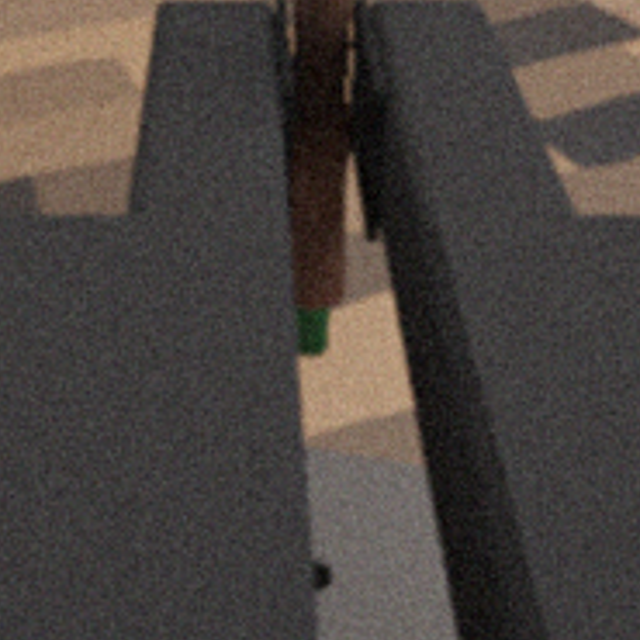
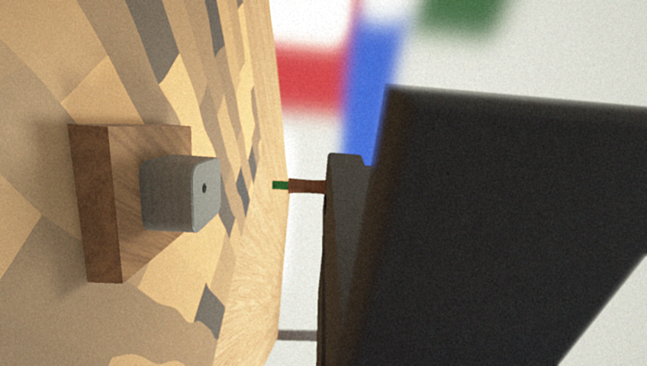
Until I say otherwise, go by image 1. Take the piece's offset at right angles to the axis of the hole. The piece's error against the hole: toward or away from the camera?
Away

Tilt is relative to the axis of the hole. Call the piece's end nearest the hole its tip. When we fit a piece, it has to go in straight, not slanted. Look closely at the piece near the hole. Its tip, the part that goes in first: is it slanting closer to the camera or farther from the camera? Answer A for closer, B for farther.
A

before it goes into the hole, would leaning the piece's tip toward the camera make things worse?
yes

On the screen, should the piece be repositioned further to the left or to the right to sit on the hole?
It should be repositioned further to the right.

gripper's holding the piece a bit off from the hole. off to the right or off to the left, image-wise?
to the left

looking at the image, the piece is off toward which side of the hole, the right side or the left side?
the left side
